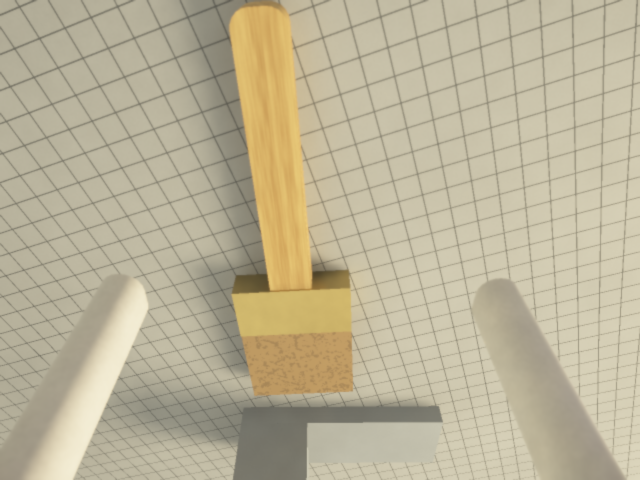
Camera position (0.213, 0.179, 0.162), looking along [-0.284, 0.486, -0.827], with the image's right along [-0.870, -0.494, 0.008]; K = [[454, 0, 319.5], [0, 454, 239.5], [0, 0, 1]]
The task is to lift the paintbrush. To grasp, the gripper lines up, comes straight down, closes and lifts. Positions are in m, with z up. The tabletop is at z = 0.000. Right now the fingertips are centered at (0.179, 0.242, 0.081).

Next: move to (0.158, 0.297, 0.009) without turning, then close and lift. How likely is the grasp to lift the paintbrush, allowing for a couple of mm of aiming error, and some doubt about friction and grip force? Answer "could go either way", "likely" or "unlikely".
likely

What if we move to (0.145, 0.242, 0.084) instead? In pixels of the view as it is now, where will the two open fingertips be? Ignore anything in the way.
(274, 350) and (577, 352)

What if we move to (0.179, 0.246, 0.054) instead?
(171, 241) and (438, 244)
